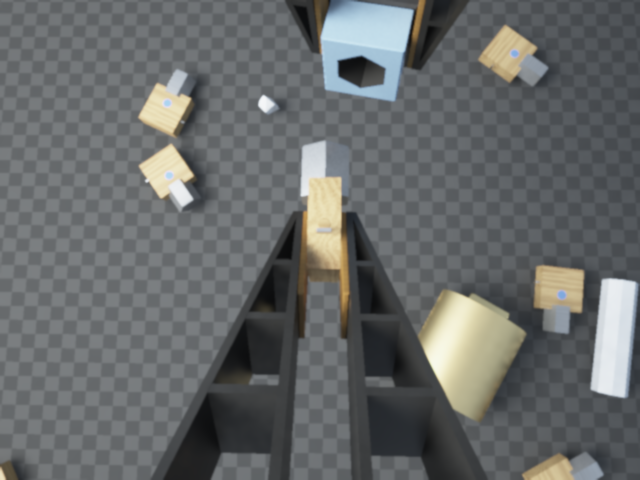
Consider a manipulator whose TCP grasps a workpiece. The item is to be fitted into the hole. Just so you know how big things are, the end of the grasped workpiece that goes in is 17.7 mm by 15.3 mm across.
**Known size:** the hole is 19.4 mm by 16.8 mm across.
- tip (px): [325, 151]

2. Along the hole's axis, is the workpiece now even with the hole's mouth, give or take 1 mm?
no

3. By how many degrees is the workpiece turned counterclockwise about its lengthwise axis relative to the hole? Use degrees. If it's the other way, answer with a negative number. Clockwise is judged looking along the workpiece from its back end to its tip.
-3
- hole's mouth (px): [361, 72]

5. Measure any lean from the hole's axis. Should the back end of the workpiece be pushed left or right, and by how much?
Left, 12°

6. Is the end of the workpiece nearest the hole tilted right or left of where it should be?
left

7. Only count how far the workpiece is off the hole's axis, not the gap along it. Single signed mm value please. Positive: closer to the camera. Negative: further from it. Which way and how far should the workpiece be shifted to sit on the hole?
3.8

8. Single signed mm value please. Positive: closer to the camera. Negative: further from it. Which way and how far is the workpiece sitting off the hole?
-3.8
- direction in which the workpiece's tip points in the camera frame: [0.02, -0.97, 0.23]
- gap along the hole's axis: 30.0 mm
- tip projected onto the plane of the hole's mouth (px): [344, 75]
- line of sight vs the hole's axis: 56°
